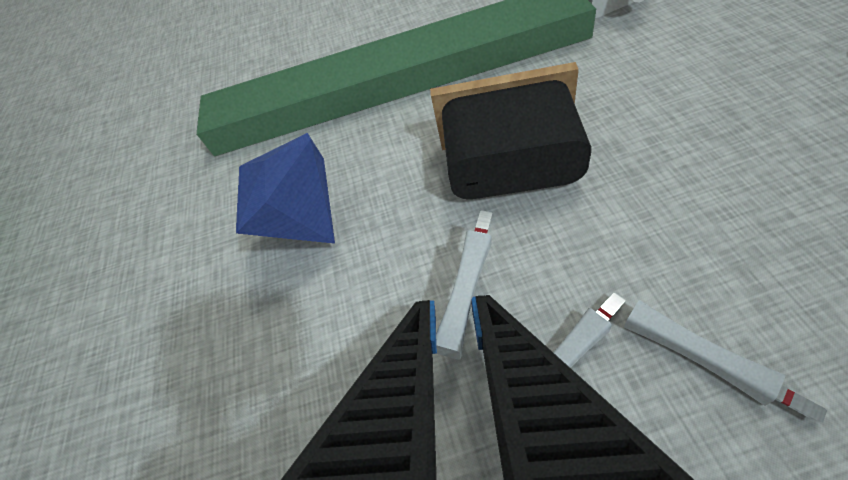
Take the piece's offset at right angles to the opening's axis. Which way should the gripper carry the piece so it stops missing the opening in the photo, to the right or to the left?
It should carry it to the left.

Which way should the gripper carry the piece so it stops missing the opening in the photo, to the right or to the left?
It should carry it to the left.

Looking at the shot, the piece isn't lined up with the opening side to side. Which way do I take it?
Left

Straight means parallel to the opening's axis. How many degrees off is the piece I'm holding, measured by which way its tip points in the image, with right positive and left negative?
21°

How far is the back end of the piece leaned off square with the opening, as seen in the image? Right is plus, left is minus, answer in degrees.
-21°

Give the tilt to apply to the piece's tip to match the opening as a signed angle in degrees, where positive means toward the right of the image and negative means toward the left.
-21°

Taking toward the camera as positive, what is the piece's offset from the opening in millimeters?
7 mm

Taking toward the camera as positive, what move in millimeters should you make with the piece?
-7 mm

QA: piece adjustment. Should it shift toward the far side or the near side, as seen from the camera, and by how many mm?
Far side, 7 mm
